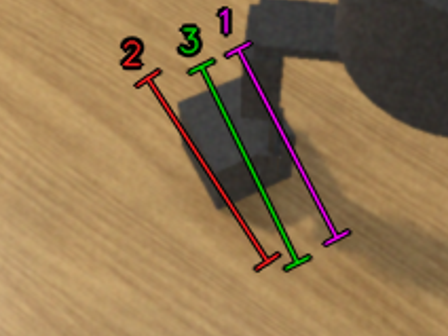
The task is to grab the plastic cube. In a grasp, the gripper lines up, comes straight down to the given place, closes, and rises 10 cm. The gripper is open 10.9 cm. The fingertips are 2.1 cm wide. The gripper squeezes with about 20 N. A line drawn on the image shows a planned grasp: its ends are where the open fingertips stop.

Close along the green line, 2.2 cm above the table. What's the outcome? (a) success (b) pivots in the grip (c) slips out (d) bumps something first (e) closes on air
a
